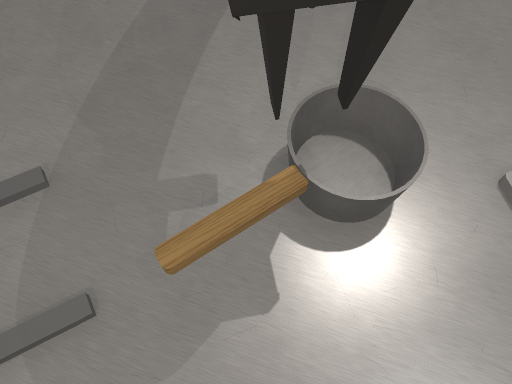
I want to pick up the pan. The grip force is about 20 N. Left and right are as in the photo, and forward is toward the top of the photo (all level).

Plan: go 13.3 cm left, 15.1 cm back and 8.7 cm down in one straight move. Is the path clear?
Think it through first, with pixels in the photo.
Path of the gripper's tip: (308, 107) to (125, 345)
Height above the table: 12.7 cm to 4.0 cm
Nothing is in the way.
Answer: Yes.
